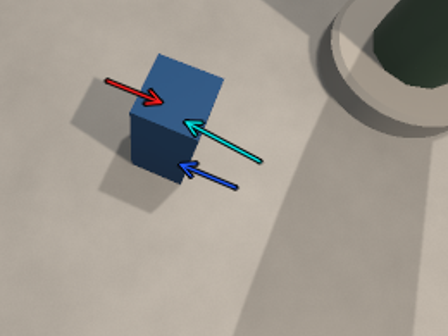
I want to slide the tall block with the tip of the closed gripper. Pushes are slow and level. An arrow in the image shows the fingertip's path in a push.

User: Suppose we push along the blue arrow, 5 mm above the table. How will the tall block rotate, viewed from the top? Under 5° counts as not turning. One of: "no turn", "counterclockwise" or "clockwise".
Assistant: clockwise
